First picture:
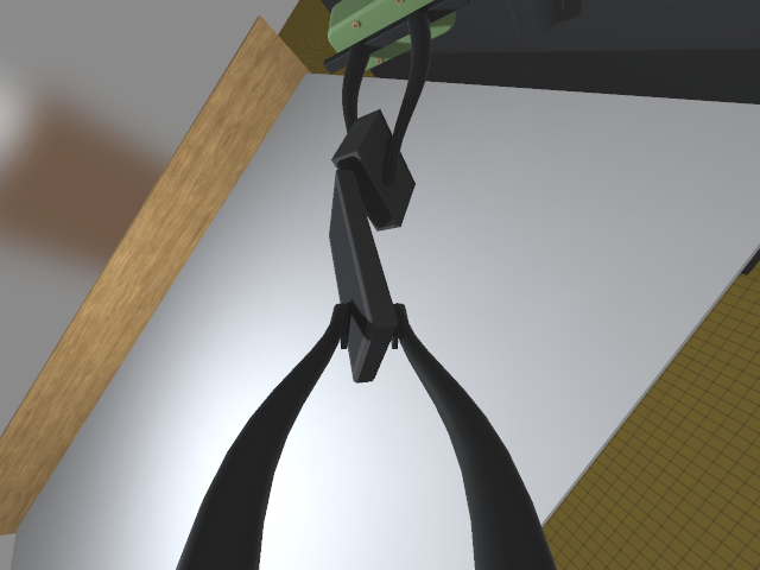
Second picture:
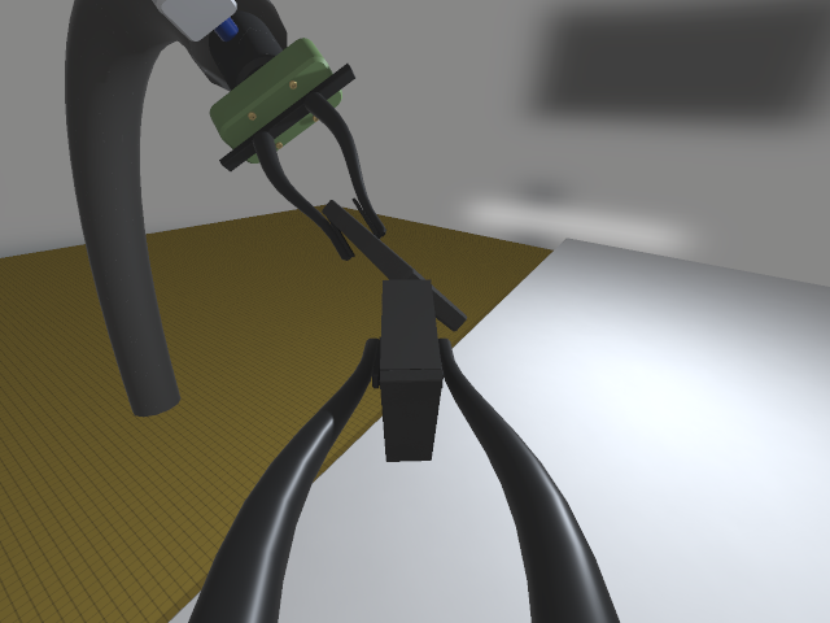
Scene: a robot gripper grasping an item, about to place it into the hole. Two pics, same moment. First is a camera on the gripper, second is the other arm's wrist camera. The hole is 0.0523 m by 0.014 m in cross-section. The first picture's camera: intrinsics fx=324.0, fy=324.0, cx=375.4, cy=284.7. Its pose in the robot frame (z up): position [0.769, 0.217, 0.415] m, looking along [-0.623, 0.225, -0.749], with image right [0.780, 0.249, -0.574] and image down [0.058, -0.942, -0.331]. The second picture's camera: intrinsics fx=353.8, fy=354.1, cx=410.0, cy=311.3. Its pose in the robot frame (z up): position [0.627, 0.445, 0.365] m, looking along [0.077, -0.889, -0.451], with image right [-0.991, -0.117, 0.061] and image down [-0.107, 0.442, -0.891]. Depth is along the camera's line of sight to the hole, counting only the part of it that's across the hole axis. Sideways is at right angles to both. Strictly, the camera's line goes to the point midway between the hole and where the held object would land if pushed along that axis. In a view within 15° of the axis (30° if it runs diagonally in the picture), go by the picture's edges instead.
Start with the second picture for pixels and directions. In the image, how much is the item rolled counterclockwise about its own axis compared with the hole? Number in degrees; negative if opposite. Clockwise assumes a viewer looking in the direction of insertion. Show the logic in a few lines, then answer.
Across its tip, its midline runs from (431, 311) to (442, 298)
Matched to the hole, that would run from (430, 307) to (444, 302)
So it's rolled about 40° clockwise
Final answer: -40
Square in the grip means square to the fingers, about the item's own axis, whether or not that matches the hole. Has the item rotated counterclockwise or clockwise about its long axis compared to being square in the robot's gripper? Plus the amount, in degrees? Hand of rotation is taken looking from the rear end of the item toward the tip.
clockwise, 11°
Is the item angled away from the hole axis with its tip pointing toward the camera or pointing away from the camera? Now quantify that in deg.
toward, 7°
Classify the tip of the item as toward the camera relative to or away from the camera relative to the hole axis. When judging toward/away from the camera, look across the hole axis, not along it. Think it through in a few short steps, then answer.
The second picture: tip at (437, 304), hole at (406, 329)
The first picture: tip at (340, 205), hole at (368, 196)
Let g be the gap along the axis, d the offset away from the second picture's camera, and s the offset to the right in the second picture
s ≈ 14.5 mm
In the second picture it looks 10.4 mm out along the axis: 0.74 g - 0.67 d + 0.04 s = 10.4
In the first picture it looks 12.3 mm out along the axis: 0.69 g + 0.53 d + 0.5 s = 12.3
Solving: g = 10.1 mm, d = -3.6 mm
Final answer: toward
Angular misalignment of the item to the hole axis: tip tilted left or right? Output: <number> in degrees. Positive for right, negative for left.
+27
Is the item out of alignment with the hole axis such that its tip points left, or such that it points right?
right
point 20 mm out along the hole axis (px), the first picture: (357, 218)
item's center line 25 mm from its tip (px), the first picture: (346, 232)
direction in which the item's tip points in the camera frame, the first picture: [-0.20, -0.76, 0.62]
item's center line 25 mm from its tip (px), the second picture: (410, 280)
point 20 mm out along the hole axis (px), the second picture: (405, 298)
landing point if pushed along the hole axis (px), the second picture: (439, 321)
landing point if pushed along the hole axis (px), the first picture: (345, 194)
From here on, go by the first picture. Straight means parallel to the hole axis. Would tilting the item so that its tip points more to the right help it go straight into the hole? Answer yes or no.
yes
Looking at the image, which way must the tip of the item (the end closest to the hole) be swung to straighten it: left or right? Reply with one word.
right
